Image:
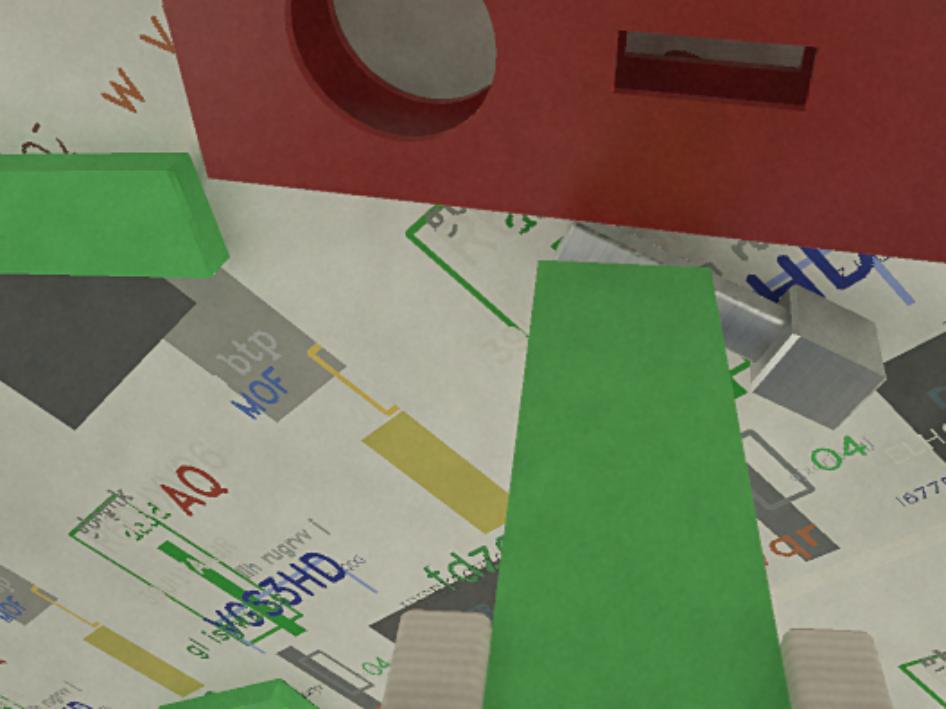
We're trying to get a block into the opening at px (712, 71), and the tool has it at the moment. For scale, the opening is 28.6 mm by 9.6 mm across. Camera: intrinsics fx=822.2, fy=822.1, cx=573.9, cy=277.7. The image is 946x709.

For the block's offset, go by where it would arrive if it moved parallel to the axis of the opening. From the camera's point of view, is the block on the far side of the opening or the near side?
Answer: The far side
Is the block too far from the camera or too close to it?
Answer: Too far from the camera, by 34 mm.
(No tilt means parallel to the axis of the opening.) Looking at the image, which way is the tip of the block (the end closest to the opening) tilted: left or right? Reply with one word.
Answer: left
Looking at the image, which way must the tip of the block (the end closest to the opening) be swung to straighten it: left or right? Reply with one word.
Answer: right
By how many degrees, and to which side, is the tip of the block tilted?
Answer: 8° to the left
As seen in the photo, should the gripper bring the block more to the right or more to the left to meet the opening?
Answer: It should bring it more to the right.
